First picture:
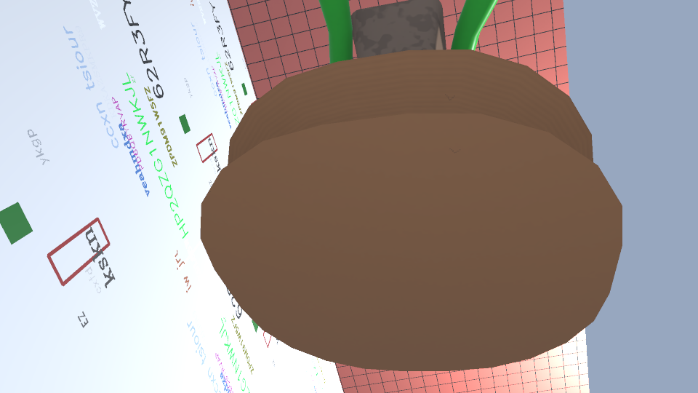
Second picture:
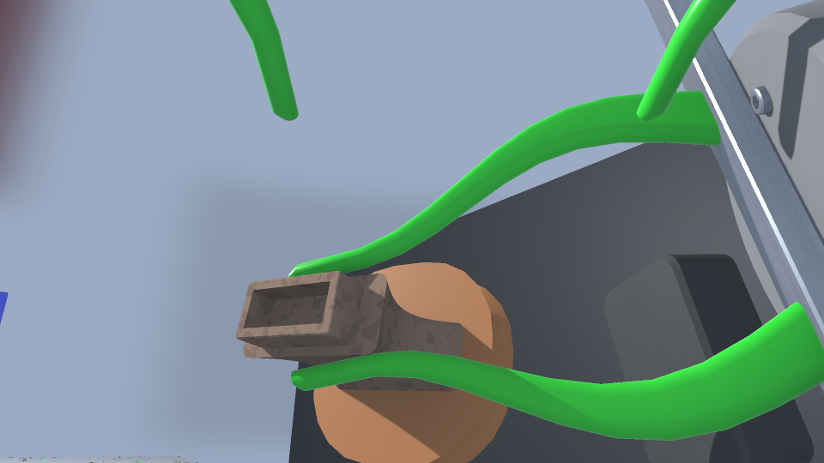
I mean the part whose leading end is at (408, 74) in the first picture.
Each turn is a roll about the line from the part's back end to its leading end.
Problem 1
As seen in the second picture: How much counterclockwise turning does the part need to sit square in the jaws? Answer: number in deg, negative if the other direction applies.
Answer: 13.0
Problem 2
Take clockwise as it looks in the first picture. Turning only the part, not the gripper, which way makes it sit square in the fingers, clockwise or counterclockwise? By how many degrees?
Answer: Clockwise, 13.0 deg
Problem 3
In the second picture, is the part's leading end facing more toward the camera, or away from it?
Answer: Toward
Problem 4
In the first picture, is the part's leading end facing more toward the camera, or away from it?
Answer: Away
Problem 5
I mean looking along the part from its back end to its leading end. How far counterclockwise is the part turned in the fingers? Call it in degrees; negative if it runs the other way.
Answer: 13.0
